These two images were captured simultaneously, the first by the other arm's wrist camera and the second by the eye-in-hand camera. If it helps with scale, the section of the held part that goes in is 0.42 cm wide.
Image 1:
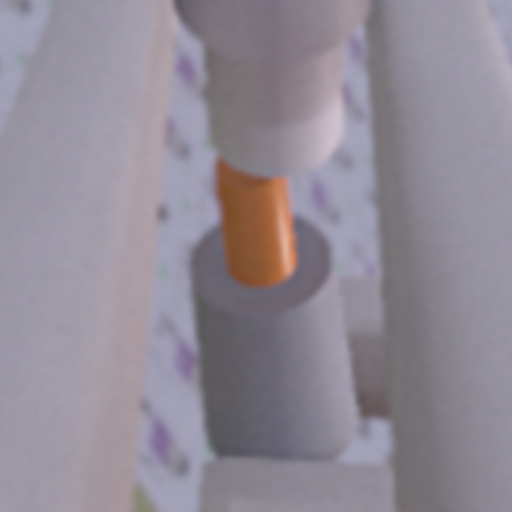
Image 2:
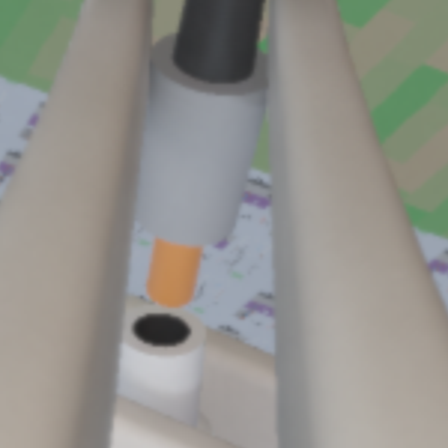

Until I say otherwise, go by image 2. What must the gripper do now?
Swing the held part's rear end 4° left and 4° farther from the camera, pivoting on its tip. Move the held part 1.5 mm closer to the camera. Then guide it straight in.
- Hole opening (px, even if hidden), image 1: [274, 125]
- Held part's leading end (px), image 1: [248, 162]
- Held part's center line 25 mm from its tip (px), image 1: [283, 442]
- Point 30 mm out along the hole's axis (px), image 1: [280, 432]
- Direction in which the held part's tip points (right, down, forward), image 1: [-0.09, -0.75, -0.65]
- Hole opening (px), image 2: [161, 329]
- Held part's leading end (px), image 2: [169, 292]
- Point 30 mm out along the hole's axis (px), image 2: [189, 4]
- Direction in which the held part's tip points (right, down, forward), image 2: [-0.14, 0.85, 0.51]
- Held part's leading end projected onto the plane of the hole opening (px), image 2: [167, 320]
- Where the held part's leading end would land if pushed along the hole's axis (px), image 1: [247, 130]
